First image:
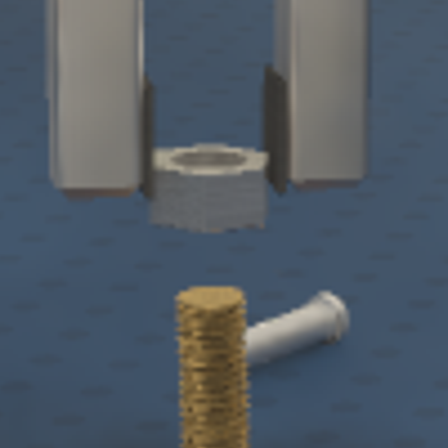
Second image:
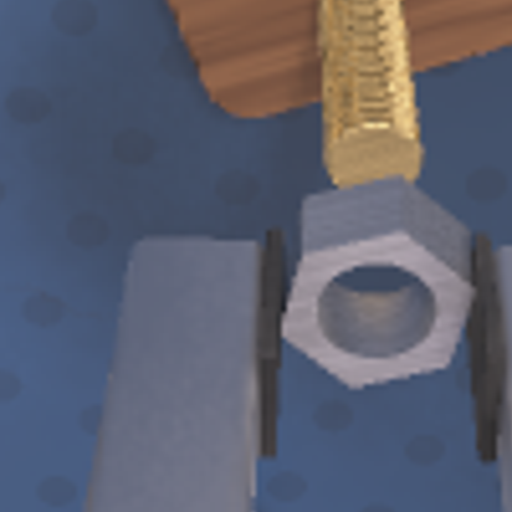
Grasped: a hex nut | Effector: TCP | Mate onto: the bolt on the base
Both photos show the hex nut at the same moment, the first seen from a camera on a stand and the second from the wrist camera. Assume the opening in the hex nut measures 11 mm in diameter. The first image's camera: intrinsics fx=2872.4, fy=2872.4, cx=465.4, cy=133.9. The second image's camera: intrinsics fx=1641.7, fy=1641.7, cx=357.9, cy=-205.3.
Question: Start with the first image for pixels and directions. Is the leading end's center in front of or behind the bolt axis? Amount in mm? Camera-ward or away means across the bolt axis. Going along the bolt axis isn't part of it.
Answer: 1.8 mm behind
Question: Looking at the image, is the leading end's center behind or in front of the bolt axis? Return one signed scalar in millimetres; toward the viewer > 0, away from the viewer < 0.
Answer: -1.8
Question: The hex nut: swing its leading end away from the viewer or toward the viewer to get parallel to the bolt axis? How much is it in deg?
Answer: 0.7° away
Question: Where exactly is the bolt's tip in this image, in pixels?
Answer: (210, 295)
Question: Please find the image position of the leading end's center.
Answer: (209, 217)
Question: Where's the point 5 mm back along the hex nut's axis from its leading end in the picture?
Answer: (209, 183)
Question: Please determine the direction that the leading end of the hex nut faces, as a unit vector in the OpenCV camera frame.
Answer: [-0.02, 0.97, 0.23]
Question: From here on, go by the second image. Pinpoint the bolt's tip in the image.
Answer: (374, 163)
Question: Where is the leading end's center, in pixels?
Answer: (375, 249)
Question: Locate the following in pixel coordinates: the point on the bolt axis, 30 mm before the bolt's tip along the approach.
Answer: (392, 379)
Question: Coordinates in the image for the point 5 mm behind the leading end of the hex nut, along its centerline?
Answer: (376, 285)
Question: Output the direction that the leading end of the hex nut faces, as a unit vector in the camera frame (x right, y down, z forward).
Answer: [-0.01, -0.41, 0.91]
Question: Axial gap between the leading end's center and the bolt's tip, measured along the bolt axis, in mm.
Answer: 11.1 mm
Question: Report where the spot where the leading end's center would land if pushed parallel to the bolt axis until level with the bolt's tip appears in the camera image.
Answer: (369, 178)
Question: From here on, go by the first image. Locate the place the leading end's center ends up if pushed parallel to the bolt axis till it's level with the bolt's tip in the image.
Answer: (211, 291)
